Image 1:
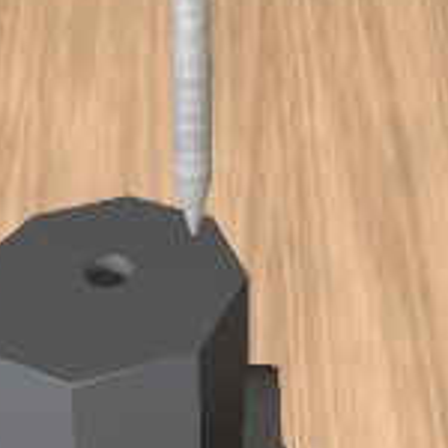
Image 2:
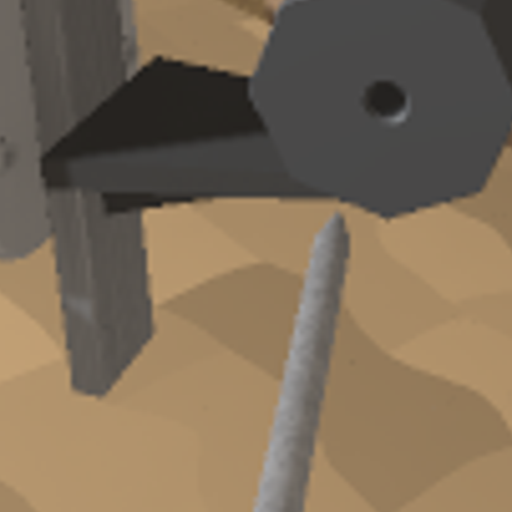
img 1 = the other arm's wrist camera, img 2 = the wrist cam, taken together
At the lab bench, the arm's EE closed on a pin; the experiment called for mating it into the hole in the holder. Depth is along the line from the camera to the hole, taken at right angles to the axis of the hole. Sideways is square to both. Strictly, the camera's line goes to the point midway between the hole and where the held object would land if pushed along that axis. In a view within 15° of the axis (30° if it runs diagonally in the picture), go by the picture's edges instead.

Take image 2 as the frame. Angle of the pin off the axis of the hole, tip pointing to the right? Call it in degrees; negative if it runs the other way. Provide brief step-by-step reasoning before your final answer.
Tip at [338, 212]
30 mm back along its center line: [305, 380]
If it were straight, that would be at [267, 377]
The difference has a component of 35.4 px to the right
At about 10.14 px/mm, that's 35.4 / 10.14 = 3.5 mm
Its back end leans asin(3.5 / 30) = 7° that way, so its tip points to the left
Final answer: -7

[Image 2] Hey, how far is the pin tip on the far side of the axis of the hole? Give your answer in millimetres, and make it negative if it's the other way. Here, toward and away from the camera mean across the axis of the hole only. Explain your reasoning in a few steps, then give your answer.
Image 2: tip at [338, 212], hole at [386, 102]
Image 1: tip at [193, 233], hole at [108, 271]
Let g be the gap along the axis, d the offset away from image 2's camera, and s the offset to the right in image 2
s ≈ -0.1 mm
In image 2 it looks 14.1 mm out along the axis: 0.51 g + 0.86 d = 14.1
In image 1 it looks 2.7 mm out along the axis: 0.81 g - 0.33 d + 0.47 s = 2.7
Solving: g = 8.1 mm, d = 11.6 mm
Final answer: 11.6
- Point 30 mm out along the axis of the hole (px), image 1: [96, 31]
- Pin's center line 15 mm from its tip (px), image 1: [192, 101]
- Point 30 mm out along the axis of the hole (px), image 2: [326, 242]
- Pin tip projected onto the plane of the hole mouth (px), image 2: [354, 177]
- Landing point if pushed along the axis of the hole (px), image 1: [195, 297]
